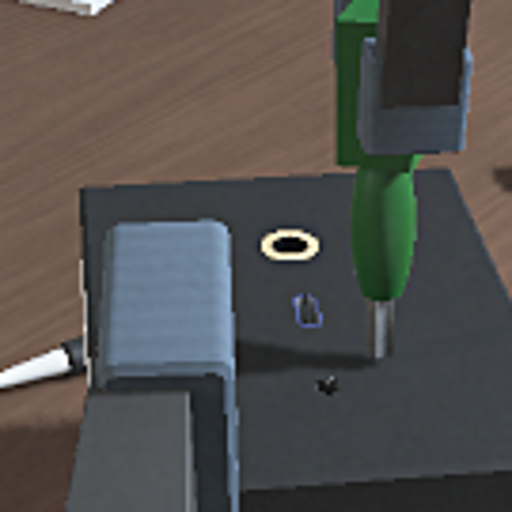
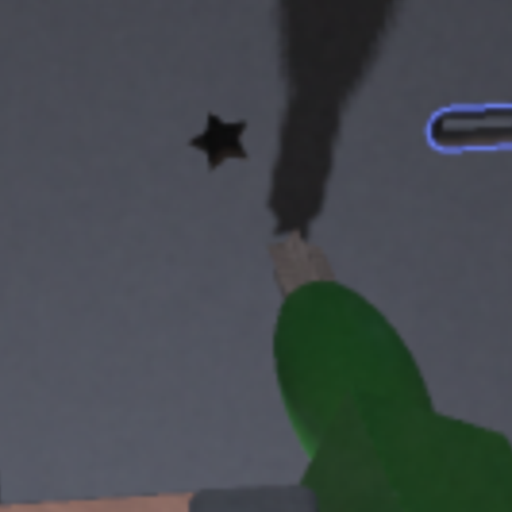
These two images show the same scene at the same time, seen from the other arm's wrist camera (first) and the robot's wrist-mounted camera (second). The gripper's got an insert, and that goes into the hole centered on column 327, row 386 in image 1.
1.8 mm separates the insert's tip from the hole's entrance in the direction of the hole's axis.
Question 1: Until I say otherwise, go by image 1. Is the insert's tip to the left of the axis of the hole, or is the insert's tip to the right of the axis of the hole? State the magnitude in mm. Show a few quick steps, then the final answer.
Tip at [381, 352], hole at [327, 386]
Gap along the axis ≈ 1.8 mm
Pushed straight in, it lands at [380, 362]
Its miss has a component of 51.8 px to the right
Scale that way ≈ 6.73 px/mm
Offset = 51.8 / 6.73 = 7.7 mm
Final answer: Right, 7.7 mm

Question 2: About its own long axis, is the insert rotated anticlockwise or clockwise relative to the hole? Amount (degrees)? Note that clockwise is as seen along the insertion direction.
Clockwise, 25°

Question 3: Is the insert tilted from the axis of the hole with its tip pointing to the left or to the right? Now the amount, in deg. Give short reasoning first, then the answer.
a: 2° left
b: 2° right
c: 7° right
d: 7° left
Tip at [381, 352]
30 mm back along its center line: [383, 169]
If it were straight, that would be at [390, 177]
The difference has a component of 6.7 px to the left
At about 7.14 px/mm, that's 6.7 / 7.14 = 0.9 mm
Its back end leans asin(0.9 / 30) = 2° that way, so its tip points to the right
Final answer: b

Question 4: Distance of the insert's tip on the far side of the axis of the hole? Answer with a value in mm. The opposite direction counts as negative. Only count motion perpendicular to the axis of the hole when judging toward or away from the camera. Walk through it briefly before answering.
Image 1: tip at [381, 352], hole at [327, 386]
Image 2: tip at [292, 253], hole at [220, 141]
Let g be the gap along the axis, d the offset away from image 1's camera, and s the offset to the right in image 1
s ≈ 7.7 mm
In image 1 it looks 5.4 mm out along the axis: 0.81 g + 0.58 d - 0.01 s = 5.4
In image 2 it looks 3.8 mm across the axis (right is positive): 0.94 d - 0.34 s = 3.8
Solving: g = 1.9 mm, d = 6.8 mm
Final answer: 6.8

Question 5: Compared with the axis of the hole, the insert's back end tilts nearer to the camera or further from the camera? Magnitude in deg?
Further, 5°

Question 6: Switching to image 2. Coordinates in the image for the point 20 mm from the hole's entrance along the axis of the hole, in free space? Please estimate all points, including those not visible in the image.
[245, 265]

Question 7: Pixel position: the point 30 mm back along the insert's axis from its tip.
[383, 460]

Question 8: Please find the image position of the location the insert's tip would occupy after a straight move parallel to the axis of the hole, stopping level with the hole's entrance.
[289, 242]

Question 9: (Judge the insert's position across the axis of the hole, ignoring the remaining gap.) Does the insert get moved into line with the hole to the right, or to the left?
left
